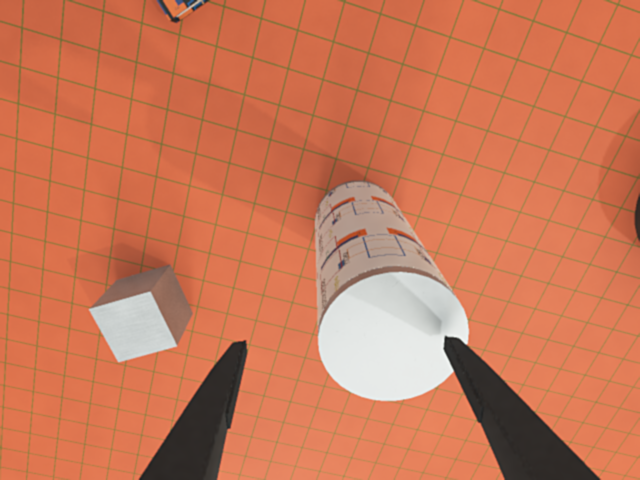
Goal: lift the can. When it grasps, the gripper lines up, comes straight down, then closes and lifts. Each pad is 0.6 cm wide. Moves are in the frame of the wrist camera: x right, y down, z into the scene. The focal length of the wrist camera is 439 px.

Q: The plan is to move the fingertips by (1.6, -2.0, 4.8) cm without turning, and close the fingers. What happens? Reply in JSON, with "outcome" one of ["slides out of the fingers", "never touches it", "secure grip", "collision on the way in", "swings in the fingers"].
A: {"outcome": "secure grip"}

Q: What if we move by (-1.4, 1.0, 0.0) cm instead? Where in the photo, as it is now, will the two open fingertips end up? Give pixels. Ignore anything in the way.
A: (204, 375) and (401, 370)

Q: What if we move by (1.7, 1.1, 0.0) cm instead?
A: (296, 379) and (492, 374)
